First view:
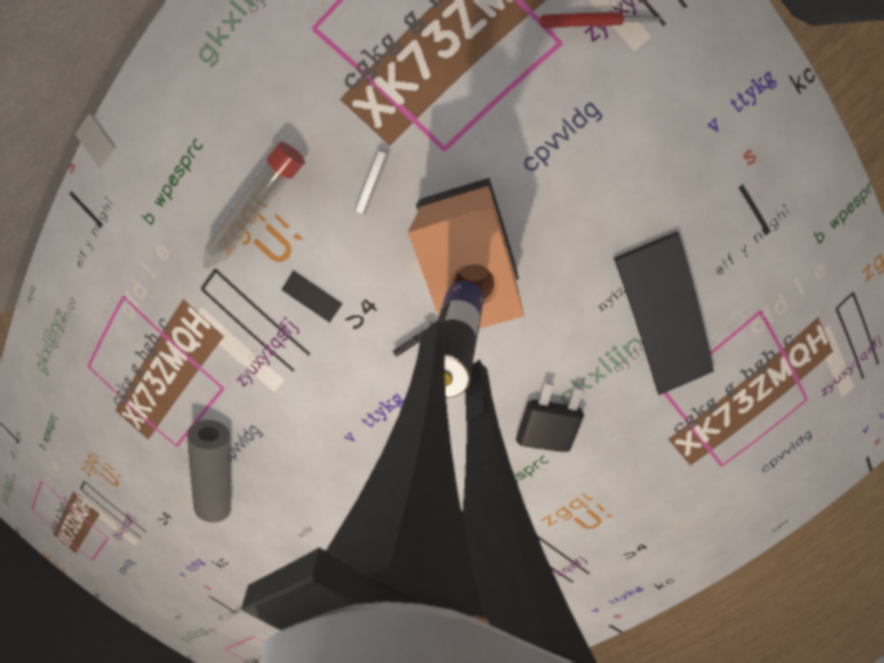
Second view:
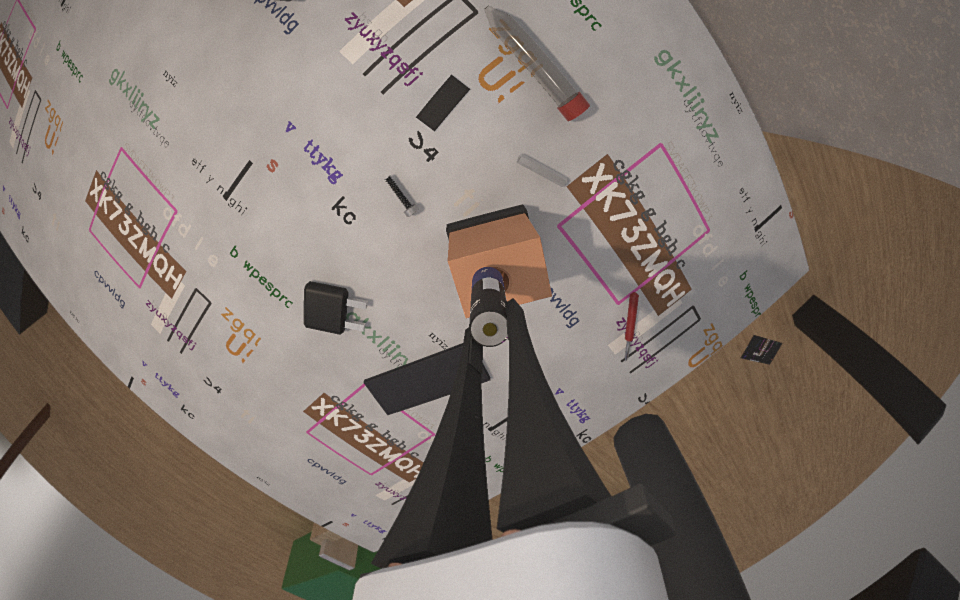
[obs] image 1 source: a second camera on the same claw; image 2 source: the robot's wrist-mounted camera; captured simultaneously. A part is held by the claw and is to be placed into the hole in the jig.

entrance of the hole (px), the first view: (474, 284)
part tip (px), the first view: (464, 298)
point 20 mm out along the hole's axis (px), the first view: (474, 300)
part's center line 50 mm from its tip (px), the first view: (449, 355)
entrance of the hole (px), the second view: (493, 284)
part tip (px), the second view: (487, 281)
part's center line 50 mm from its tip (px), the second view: (489, 315)
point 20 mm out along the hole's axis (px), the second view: (496, 298)
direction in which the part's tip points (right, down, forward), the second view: [-0.01, -0.37, 0.93]
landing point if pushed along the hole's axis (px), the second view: (486, 276)
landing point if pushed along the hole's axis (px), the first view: (464, 293)
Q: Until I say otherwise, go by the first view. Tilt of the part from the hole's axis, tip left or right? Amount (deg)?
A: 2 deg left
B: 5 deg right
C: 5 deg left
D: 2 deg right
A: B
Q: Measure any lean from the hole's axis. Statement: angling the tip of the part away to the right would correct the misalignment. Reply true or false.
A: false
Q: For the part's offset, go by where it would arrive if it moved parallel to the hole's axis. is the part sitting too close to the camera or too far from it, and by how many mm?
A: too far from the camera, 4.7 mm
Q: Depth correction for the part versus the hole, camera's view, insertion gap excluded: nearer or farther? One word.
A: nearer
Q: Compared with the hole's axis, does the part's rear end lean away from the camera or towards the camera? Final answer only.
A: away
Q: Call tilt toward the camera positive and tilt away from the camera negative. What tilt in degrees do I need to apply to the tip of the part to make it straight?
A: -3°
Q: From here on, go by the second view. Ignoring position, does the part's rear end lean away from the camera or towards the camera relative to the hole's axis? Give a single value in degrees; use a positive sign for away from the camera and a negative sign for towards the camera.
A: -6
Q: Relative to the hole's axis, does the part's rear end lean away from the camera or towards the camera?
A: towards
